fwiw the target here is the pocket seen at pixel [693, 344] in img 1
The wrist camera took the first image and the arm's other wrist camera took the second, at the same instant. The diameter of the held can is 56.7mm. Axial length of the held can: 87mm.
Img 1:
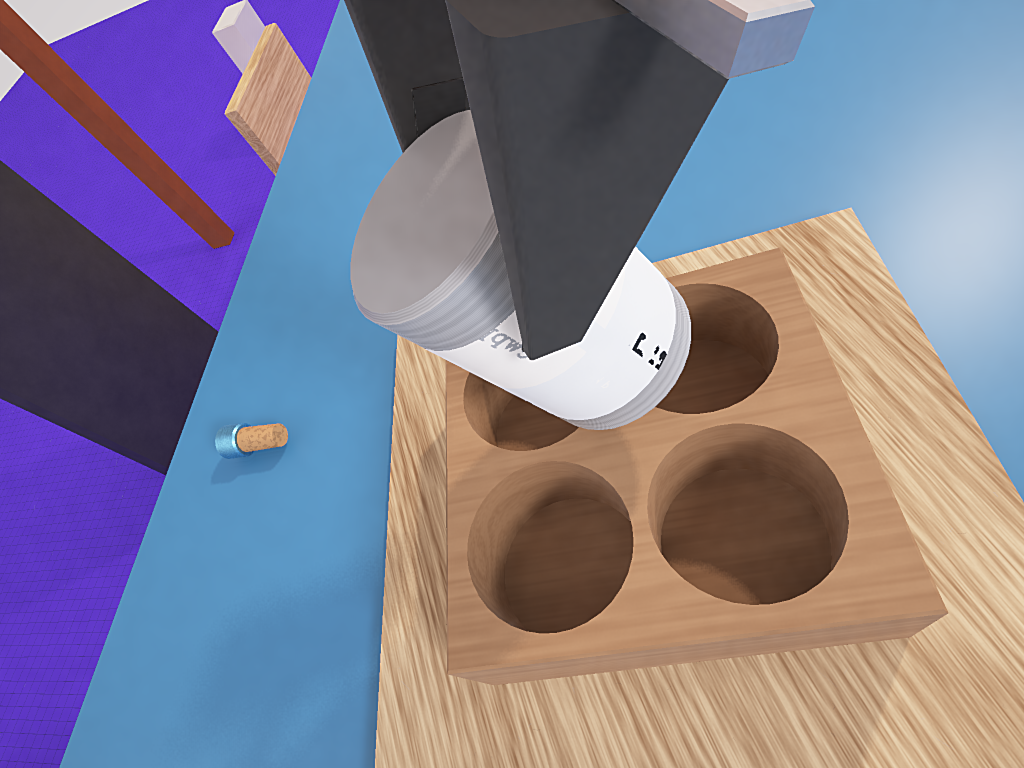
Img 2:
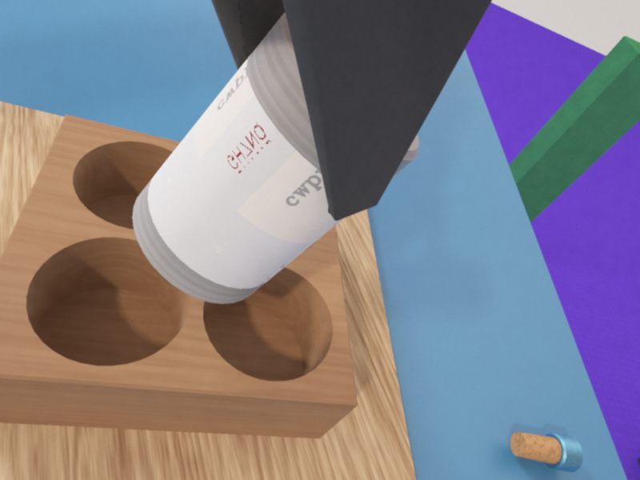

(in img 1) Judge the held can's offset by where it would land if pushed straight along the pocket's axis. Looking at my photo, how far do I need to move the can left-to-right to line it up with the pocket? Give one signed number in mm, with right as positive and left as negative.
+27.3 mm
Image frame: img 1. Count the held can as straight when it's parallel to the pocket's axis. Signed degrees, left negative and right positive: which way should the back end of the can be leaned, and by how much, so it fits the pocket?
+21.0°
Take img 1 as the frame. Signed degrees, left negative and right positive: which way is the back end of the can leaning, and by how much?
-21.0°
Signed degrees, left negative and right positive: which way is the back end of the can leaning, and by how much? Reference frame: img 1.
-21.0°
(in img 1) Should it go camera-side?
No.
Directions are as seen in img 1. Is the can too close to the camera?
Yes.
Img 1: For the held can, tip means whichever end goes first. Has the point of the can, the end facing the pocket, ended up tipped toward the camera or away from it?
Away from it
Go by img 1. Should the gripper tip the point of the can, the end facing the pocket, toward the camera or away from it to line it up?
Toward the camera
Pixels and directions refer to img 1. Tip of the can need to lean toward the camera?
Yes
